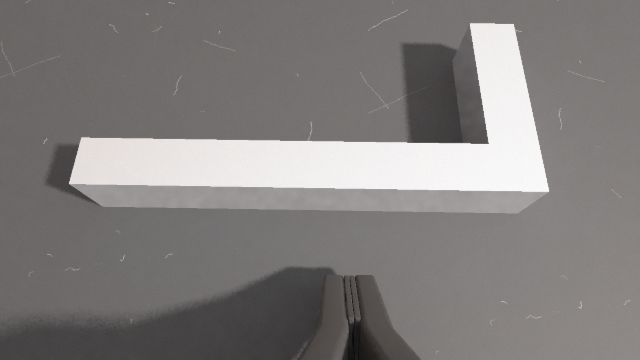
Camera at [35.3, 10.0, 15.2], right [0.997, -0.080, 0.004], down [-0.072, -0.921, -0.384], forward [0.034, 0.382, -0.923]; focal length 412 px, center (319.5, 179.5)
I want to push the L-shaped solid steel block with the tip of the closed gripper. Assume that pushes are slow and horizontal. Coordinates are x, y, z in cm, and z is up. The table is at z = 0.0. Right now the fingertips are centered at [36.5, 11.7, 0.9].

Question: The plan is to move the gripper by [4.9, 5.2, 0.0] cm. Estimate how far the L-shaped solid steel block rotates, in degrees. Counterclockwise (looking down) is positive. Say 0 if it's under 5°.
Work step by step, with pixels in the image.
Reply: The push goes from [348, 295] to [458, 147].
In the image, it goes mostly up.
The center of mass is at [358, 155]. Projected to the push's height, it's at [357, 159].
The push's line passes right of the center of mass.
Pushing up, right of the center of mass, turns it counterclockwise.
Answer: 15

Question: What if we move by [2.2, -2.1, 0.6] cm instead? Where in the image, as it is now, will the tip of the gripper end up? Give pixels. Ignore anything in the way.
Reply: [430, 358]

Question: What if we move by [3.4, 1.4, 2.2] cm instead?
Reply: [459, 230]
